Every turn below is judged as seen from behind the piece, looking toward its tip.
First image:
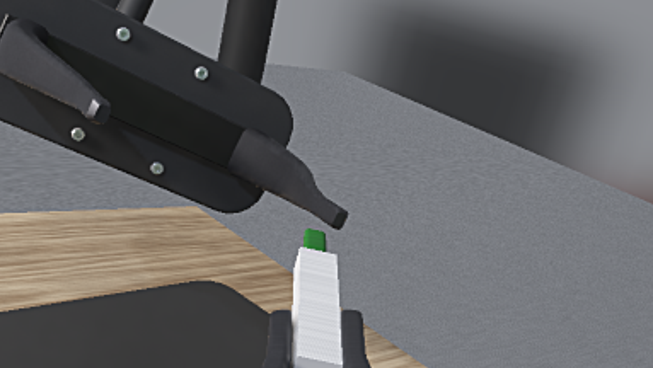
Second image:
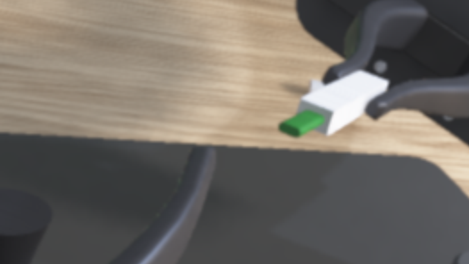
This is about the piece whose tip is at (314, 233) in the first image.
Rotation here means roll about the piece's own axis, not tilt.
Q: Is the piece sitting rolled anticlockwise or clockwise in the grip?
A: clockwise
